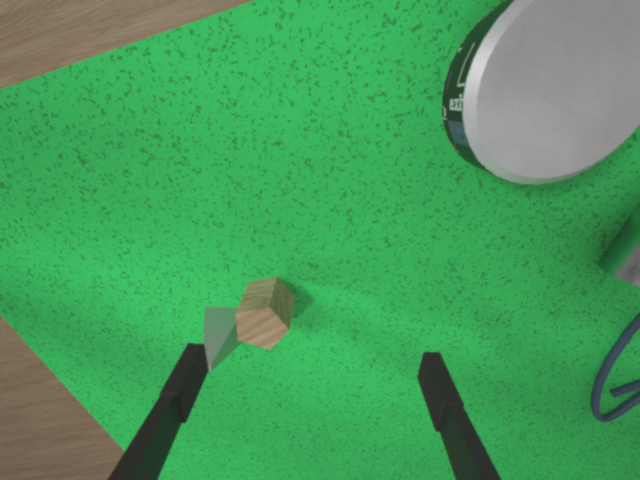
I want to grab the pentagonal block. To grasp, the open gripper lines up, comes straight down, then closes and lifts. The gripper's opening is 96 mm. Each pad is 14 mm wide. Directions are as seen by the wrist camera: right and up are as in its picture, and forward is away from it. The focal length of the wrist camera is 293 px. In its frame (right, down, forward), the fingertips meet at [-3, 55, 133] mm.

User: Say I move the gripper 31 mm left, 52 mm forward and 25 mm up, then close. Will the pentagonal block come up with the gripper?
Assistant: No

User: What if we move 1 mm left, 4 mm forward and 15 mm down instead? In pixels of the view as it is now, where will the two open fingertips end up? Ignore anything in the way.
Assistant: [209, 386] and [414, 393]

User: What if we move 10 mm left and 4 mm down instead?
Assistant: [184, 366] and [397, 374]

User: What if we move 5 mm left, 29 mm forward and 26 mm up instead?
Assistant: [218, 289] and [393, 296]

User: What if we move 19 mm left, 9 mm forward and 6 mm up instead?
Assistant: [175, 337] and [374, 344]
